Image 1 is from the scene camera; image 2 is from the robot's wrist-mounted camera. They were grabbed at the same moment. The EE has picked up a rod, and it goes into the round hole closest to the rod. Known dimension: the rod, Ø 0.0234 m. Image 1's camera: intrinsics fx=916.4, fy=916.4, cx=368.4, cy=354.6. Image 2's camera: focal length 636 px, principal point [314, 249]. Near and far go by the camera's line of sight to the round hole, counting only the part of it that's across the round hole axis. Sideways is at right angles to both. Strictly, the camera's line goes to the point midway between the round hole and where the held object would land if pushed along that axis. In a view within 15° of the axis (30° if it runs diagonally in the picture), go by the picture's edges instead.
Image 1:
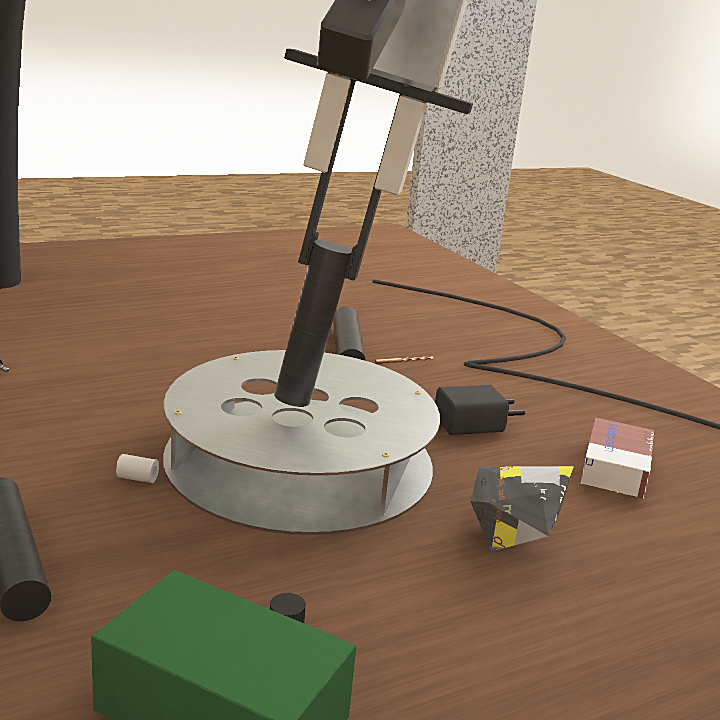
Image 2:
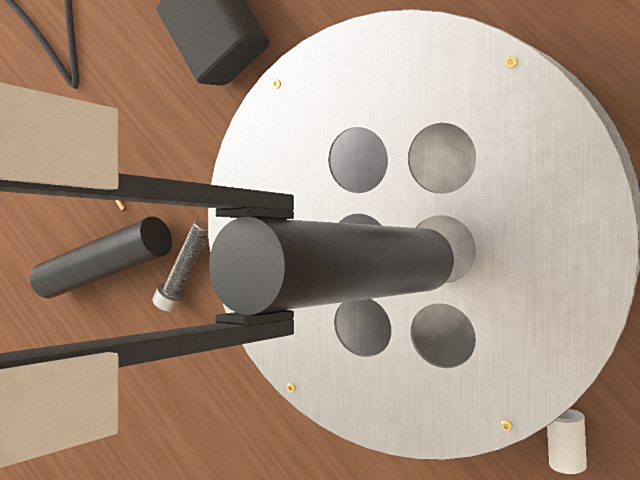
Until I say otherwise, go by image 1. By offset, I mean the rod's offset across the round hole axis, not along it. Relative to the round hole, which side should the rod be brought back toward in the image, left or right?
Right
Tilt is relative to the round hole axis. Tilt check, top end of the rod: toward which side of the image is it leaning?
Right
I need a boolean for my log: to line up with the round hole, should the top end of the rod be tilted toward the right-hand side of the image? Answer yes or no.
no
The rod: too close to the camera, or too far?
Too far
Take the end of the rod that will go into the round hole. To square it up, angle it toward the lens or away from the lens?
Away from the lens
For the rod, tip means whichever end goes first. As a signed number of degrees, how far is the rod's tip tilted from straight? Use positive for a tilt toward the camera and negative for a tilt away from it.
+2°
